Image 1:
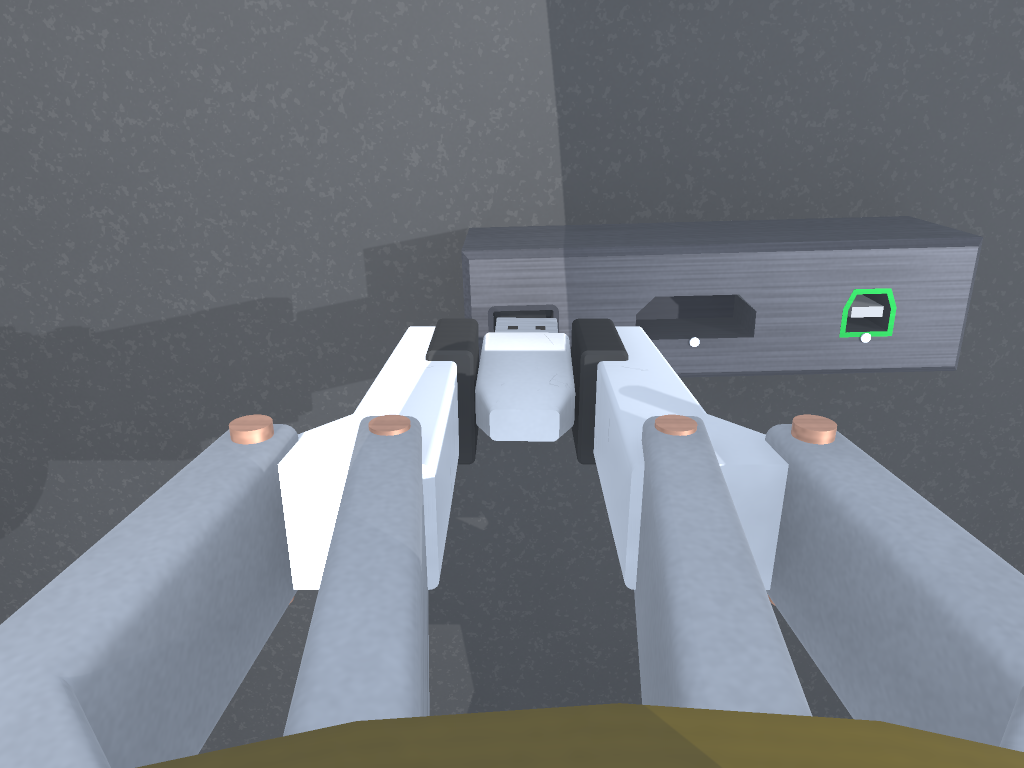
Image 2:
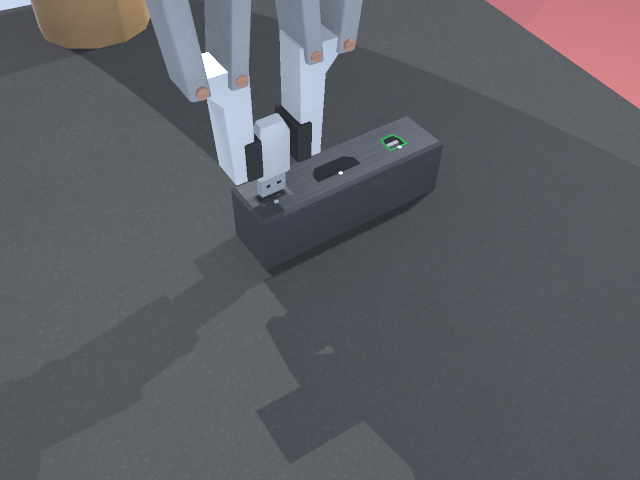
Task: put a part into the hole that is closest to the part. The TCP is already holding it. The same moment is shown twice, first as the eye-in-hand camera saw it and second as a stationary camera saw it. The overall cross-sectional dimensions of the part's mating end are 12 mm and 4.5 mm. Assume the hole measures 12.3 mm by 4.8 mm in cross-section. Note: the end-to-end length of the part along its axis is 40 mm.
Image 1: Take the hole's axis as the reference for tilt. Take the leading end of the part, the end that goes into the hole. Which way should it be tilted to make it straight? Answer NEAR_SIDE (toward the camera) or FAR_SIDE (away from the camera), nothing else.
FAR_SIDE
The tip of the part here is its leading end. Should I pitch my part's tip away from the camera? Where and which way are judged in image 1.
Yes.
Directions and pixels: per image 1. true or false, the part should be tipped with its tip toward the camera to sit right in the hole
false
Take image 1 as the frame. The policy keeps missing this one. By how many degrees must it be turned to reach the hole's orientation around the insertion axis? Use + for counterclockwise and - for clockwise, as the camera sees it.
2°
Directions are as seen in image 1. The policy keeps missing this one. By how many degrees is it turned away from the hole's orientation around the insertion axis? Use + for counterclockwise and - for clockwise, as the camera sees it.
-2°
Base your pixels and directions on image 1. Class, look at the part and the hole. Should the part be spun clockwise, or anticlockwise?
anticlockwise
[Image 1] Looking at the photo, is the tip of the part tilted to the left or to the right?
To the right.
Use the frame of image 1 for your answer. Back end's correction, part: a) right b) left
a
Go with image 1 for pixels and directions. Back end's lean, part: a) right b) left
b
